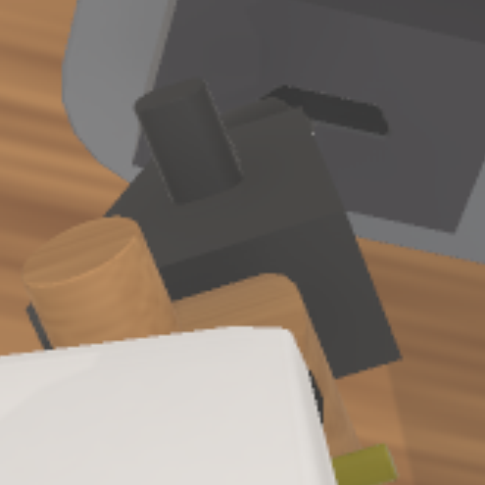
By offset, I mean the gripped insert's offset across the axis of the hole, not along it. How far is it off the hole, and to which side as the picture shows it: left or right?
5 mm to the left

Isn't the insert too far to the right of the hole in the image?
No

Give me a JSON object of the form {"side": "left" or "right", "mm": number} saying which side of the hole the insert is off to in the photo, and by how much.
{"side": "left", "mm": 5}

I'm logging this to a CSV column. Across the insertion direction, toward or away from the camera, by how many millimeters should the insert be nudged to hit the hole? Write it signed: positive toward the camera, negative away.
-1

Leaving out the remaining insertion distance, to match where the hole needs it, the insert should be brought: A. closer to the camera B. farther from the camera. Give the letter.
B

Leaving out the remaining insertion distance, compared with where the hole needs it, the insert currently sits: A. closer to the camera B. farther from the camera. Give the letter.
A

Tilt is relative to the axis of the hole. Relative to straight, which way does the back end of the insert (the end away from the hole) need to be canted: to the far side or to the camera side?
Far side

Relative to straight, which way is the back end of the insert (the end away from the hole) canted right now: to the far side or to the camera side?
Camera side

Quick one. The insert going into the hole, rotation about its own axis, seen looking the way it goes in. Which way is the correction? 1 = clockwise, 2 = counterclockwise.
1

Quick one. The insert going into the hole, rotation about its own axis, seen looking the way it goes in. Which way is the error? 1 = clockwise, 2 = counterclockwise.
2
